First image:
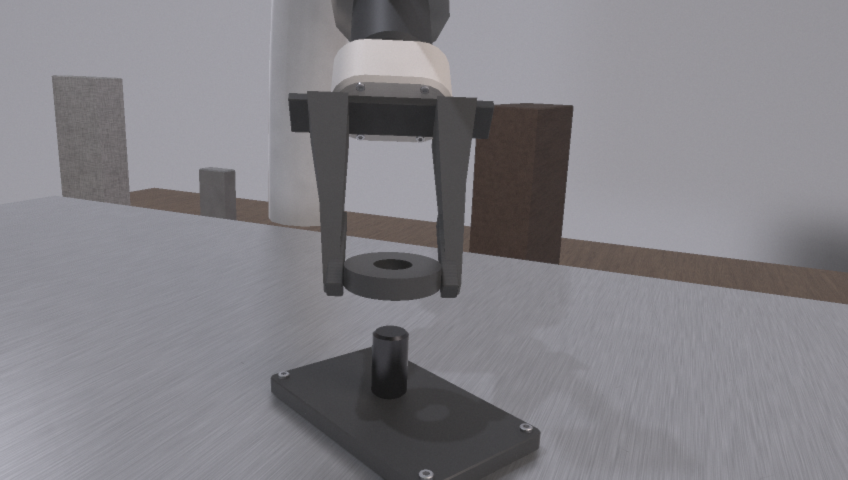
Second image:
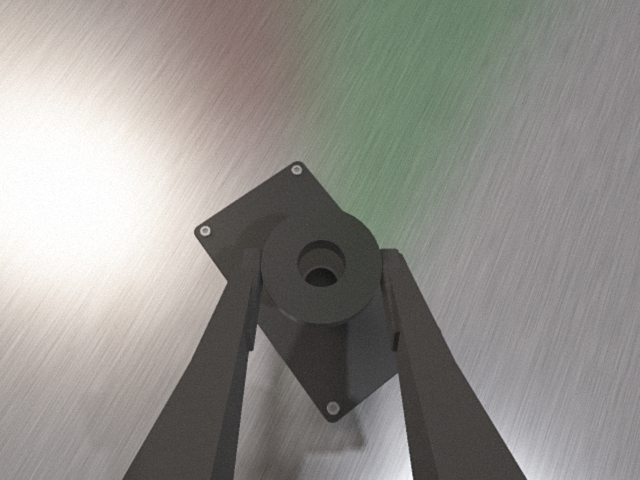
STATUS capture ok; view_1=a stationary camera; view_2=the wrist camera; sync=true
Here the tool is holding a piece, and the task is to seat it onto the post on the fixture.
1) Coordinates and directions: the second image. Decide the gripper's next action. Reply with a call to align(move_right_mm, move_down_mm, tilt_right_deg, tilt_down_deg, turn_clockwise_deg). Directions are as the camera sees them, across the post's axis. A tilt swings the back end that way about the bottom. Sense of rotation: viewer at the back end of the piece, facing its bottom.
align(0.0, -0.2, 0, 0, 0)
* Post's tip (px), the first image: (390, 331)
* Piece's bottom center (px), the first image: (392, 285)
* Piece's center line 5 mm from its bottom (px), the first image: (392, 274)
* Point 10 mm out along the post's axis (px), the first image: (391, 309)
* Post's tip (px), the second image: (321, 283)
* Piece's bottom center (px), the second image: (321, 270)
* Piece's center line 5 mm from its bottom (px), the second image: (321, 266)
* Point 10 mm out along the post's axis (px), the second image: (321, 277)
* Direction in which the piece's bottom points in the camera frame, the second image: [0.00, 0.31, 0.95]
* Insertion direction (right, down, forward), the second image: [0.00, 0.31, 0.95]
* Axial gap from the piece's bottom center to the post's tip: 21.3 mm
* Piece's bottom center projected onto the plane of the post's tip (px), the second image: (320, 284)
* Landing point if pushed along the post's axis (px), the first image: (390, 330)
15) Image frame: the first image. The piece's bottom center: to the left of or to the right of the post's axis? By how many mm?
0.0 mm
